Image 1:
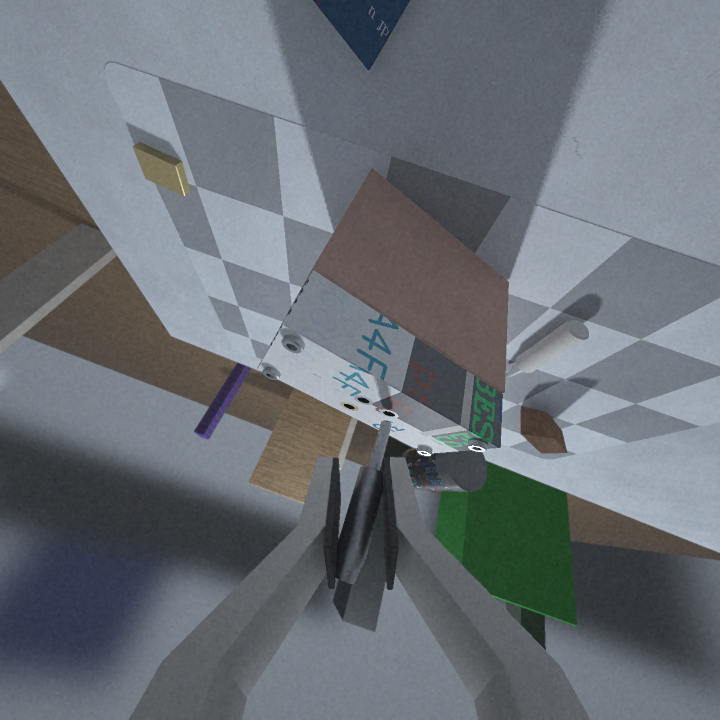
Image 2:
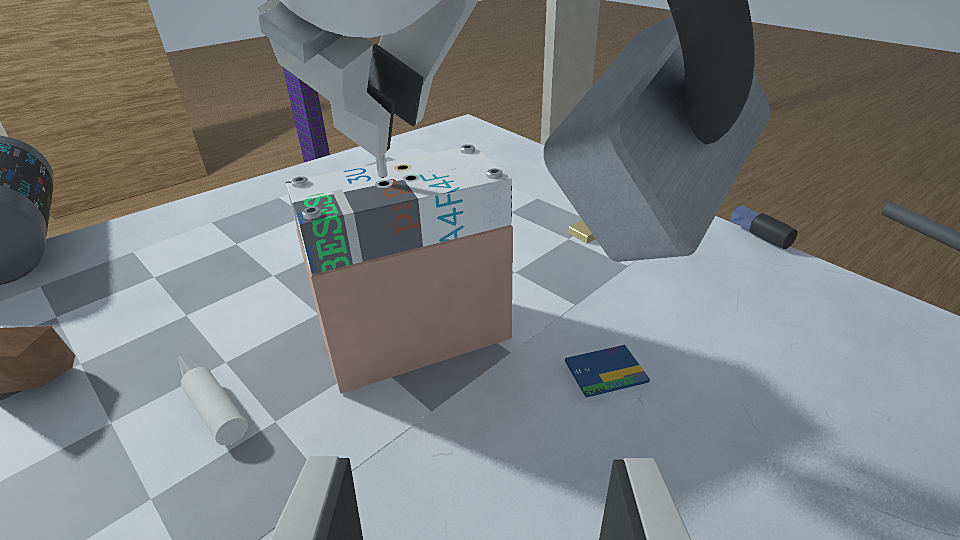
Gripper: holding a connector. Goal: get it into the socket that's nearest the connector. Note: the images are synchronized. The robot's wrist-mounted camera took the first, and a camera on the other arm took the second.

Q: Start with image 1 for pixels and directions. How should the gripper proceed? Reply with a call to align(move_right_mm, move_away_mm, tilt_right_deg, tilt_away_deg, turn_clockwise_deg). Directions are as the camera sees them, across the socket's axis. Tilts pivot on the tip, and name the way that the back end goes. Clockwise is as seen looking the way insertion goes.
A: align(0.0, 0.0, 0, 0, 0)
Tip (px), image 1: [386, 421]
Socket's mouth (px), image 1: [389, 413]
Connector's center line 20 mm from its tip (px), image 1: [371, 477]
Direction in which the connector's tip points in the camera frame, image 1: [0.30, -0.81, 0.50]
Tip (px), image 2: [383, 176]
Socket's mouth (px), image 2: [383, 183]
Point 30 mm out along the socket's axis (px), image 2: [374, 112]
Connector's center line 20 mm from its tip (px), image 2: [376, 128]
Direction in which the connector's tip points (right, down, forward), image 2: [0.02, 0.82, 0.57]
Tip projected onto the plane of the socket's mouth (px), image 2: [384, 183]
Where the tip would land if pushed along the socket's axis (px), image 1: [388, 413]
